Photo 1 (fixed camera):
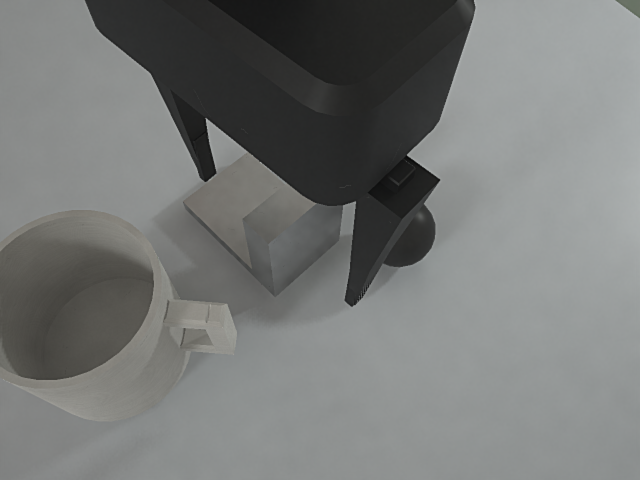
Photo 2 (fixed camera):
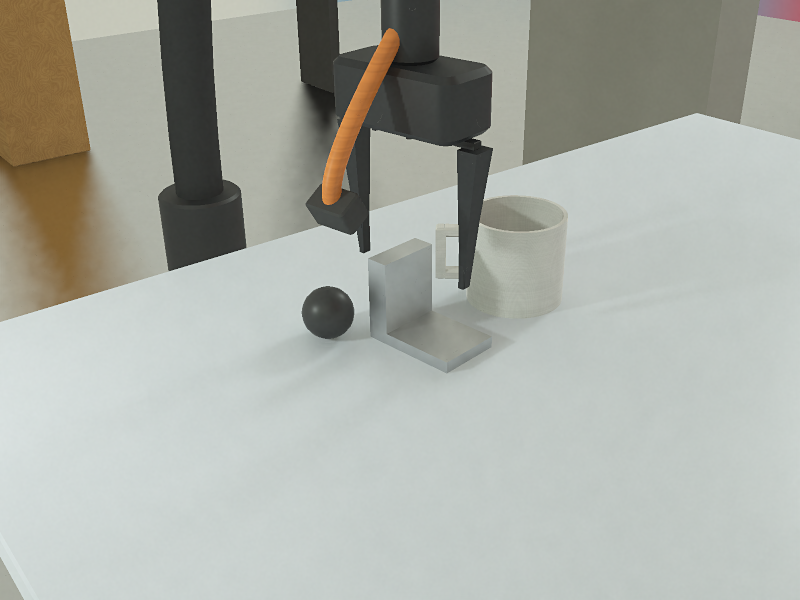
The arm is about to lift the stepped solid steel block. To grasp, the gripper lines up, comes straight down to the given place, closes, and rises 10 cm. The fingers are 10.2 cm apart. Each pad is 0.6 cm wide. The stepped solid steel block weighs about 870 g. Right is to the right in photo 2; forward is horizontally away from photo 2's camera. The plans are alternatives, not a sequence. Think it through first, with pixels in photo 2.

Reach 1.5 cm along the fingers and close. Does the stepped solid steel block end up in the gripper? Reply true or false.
Open fingertips: (367, 267) and (460, 303)
Their height above the table: 3.6 cm
Way in: clear.
The fingers overlap it by 3.6 cm from their tips.
Width at the pads: 1.9 cm
Once gripped, the pads press on it head-on.
Weight: about 870 g
Center of mass: (413, 306), 1.9 cm horizontally from the middle of where it's gripped
The pads can hold that.
Answer: true

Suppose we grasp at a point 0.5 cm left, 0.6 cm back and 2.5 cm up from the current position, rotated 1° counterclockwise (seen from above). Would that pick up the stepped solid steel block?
Open fingertips: (359, 228) and (456, 260)
Their height above the table: 7.6 cm
Way in: clear.
Between the pads: nothing. They close 0.5 cm short of it.
Answer: No
